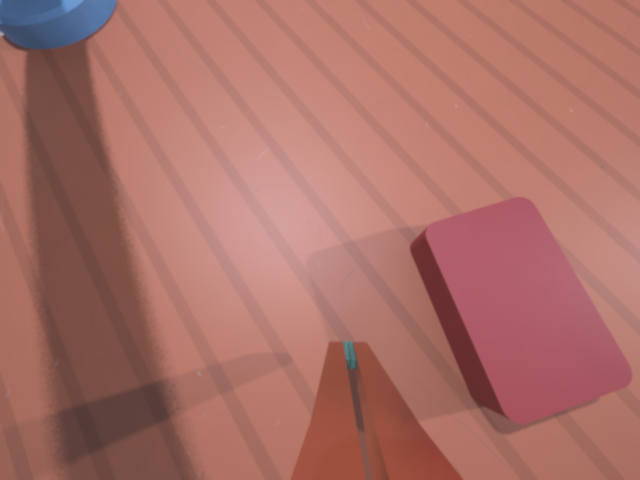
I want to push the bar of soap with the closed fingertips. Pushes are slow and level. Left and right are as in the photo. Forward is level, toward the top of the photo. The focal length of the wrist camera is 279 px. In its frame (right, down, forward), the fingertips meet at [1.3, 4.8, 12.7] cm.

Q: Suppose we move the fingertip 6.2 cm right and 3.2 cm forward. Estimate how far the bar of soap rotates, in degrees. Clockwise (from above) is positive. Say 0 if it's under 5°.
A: 20

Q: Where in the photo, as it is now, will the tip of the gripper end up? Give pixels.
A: [473, 275]

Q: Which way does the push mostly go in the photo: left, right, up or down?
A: right

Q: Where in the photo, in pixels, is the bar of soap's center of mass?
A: [502, 299]

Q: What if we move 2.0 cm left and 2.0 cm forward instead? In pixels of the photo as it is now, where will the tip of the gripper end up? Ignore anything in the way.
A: [305, 300]

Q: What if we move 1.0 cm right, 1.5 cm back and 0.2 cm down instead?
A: [370, 381]
